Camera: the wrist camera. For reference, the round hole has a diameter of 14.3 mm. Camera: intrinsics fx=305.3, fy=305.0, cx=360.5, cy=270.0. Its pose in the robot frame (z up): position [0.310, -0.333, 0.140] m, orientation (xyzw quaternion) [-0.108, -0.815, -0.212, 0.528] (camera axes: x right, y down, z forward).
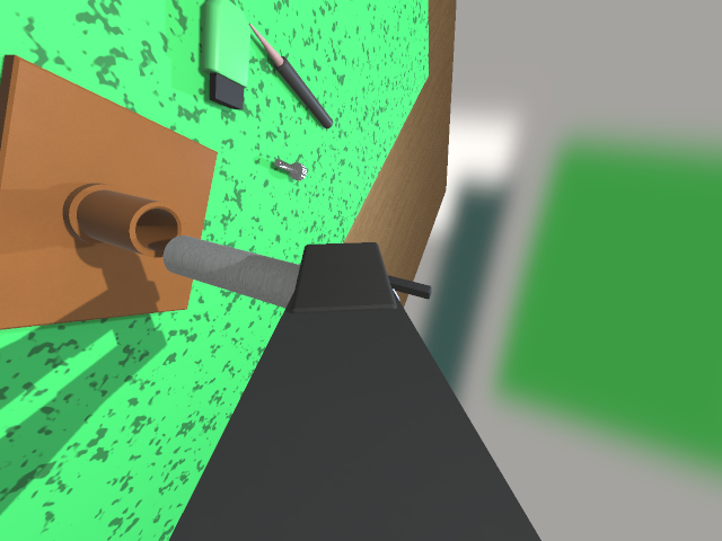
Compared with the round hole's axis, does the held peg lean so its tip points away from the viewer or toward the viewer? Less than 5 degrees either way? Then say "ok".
ok

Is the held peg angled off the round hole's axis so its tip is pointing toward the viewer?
Yes

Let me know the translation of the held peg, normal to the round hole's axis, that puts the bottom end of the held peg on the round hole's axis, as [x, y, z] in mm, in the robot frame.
[2.5, -9.0, 0.0]

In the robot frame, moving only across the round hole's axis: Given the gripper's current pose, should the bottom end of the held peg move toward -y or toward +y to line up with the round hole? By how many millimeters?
9.0 mm -y

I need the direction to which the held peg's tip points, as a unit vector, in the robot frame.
[0.05, -0.02, -1.00]

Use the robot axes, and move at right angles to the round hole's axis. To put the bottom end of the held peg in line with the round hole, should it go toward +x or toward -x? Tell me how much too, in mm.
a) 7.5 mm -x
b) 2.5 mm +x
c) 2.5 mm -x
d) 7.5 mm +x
b

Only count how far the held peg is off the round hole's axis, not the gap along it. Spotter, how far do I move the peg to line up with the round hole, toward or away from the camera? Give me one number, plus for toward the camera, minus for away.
+7.1 mm
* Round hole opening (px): (159, 230)
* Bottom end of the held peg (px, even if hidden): (177, 253)
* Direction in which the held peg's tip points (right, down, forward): [-0.93, -0.23, 0.30]
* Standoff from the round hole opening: 2.4 mm
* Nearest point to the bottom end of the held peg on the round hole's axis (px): (164, 231)
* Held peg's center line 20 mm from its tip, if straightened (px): (219, 266)
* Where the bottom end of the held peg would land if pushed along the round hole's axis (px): (172, 252)
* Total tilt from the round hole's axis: 3.0 degrees
